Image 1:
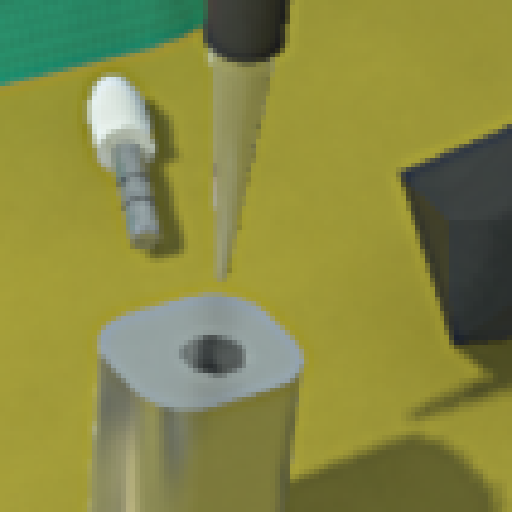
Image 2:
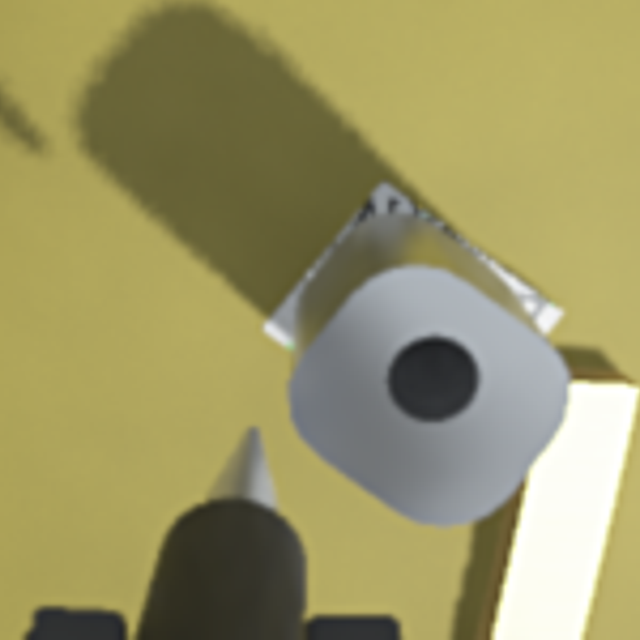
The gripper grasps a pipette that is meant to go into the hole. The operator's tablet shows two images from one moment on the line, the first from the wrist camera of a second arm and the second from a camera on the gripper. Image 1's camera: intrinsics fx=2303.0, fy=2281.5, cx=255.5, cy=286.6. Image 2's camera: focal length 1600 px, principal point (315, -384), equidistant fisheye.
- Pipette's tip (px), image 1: (221, 277)
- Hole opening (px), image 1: (214, 354)
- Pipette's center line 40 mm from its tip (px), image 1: (242, 58)
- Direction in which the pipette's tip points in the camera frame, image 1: [-0.09, 0.82, 0.56]
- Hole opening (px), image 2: (433, 379)
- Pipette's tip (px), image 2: (252, 434)
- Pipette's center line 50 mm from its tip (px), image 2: (228, 592)
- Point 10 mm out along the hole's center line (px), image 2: (440, 401)
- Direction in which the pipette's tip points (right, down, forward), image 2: [0.00, 0.24, 0.97]
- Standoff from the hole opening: 0 mm
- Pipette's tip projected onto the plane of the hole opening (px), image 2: (252, 433)
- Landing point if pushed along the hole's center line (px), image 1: (220, 278)
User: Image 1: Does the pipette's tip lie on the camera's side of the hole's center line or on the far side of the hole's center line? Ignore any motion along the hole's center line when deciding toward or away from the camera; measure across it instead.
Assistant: Far side
